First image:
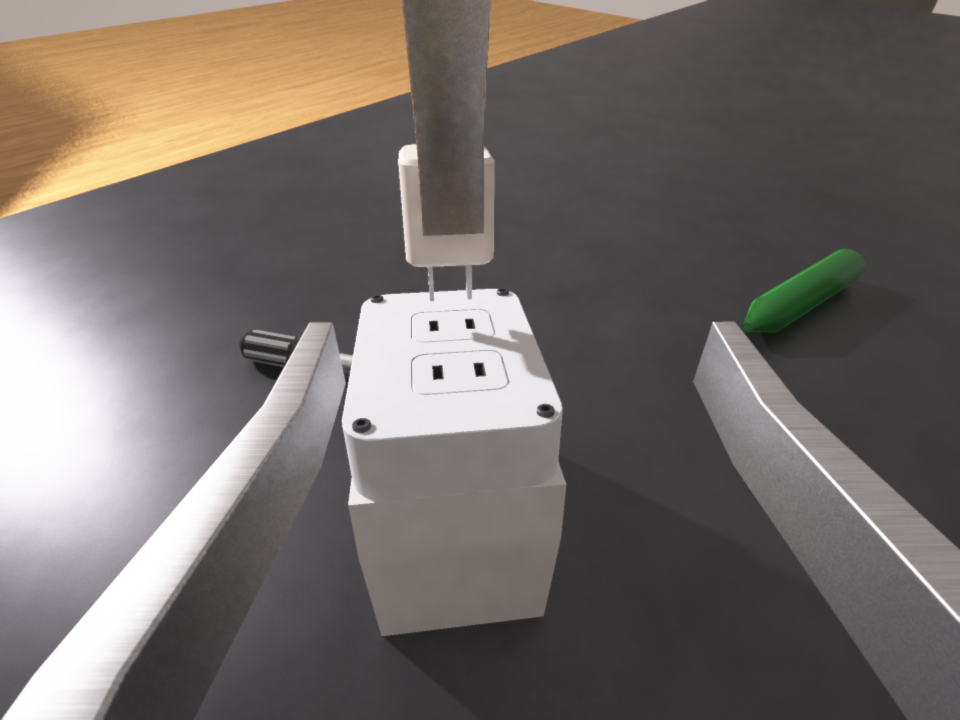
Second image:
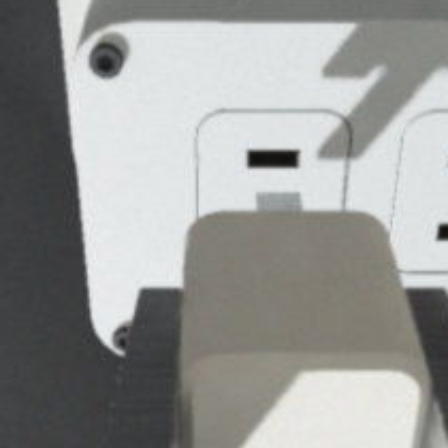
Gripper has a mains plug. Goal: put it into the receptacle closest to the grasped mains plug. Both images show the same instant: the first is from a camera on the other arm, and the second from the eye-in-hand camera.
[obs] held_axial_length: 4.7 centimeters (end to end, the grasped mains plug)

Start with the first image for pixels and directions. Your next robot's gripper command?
It's lined up and straight, so push it straight in.

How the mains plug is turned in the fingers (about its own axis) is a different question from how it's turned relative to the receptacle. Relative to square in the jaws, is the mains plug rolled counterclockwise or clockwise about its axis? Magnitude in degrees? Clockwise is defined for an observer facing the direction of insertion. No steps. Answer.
0°

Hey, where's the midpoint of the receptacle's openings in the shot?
x=452, y=324

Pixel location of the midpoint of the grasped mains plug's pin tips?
x=450, y=296

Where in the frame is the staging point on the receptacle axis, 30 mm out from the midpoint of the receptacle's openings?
x=448, y=242

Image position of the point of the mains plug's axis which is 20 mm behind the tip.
x=448, y=239

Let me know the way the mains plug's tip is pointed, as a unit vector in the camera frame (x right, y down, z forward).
[-0.01, 0.85, 0.53]

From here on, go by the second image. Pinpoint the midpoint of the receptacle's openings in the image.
x=271, y=196

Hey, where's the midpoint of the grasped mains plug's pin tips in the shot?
x=275, y=233

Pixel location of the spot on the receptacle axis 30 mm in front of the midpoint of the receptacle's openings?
x=283, y=311

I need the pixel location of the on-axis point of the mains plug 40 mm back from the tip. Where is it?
x=296, y=417

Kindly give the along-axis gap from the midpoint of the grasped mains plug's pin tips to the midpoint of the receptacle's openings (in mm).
11 mm

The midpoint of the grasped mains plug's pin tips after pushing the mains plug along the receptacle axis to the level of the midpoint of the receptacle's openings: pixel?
x=271, y=197

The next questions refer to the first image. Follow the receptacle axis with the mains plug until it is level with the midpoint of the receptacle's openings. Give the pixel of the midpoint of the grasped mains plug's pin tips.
x=451, y=324

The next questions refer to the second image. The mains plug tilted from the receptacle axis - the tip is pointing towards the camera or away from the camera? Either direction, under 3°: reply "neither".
neither
